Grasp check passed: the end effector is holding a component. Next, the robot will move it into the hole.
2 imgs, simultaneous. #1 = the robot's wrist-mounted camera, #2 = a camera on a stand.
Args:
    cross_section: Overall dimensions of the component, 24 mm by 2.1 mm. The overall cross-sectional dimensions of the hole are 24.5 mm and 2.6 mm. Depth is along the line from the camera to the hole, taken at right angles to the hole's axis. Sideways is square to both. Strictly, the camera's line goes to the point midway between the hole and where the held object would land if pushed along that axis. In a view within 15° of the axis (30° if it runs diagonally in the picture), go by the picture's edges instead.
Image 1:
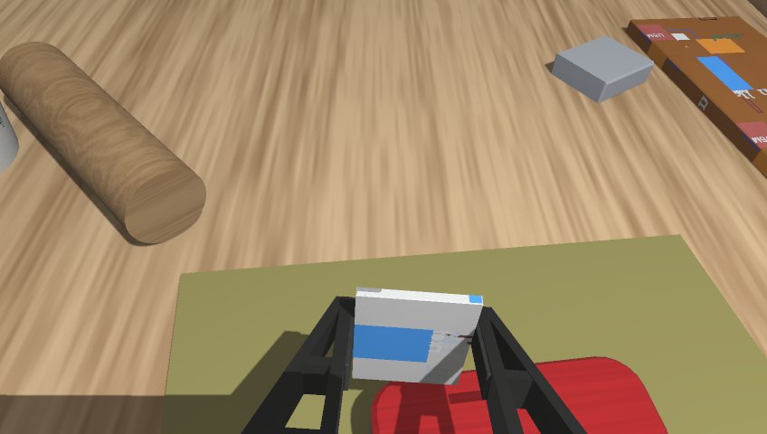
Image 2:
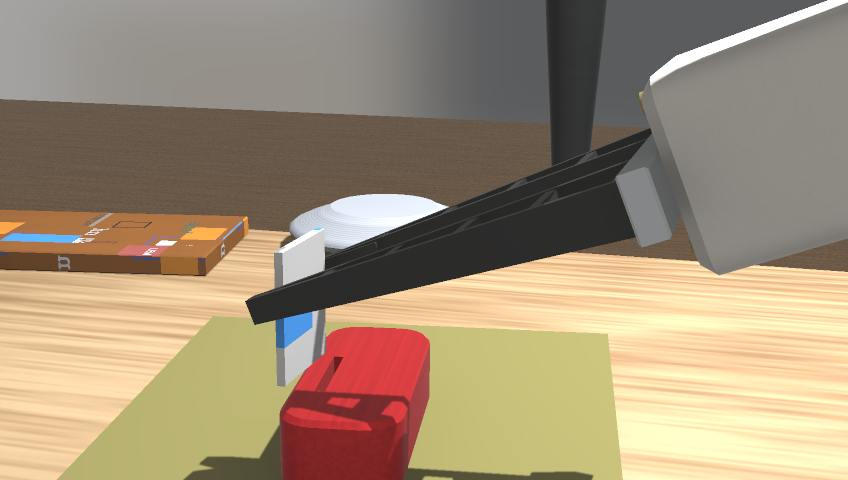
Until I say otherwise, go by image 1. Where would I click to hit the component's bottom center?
x=404, y=377
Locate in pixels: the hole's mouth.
x=497, y=393
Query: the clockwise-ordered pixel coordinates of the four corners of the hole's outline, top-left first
x=447, y=394, x=542, y=383, x=546, y=392, x=450, y=404
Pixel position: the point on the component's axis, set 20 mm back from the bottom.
x=413, y=330
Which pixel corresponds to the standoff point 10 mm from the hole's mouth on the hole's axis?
x=505, y=373
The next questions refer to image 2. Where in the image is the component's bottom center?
x=302, y=368
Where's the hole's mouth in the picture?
x=329, y=373
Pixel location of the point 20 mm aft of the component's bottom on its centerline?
x=301, y=288
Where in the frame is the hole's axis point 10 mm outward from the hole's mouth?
x=329, y=336
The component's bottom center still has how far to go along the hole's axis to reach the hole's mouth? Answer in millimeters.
10.2 mm
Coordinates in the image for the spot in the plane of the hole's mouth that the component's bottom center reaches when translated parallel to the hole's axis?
x=303, y=408
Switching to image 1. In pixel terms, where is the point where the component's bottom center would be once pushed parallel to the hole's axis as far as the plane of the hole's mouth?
x=401, y=398
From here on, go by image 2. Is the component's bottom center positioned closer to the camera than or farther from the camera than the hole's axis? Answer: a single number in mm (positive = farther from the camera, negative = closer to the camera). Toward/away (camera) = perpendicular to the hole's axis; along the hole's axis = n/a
-23.0
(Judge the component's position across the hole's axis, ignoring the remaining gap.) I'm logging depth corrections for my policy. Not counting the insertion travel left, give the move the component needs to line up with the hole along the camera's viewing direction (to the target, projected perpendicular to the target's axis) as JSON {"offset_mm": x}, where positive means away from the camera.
{"offset_mm": 23.0}
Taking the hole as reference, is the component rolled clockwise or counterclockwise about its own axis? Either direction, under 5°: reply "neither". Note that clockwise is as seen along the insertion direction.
clockwise
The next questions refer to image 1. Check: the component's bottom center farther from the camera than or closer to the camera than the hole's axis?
closer
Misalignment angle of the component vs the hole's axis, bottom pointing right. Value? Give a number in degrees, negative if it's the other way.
0
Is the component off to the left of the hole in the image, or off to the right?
It's off to the left.
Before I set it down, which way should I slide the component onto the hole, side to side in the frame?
Right
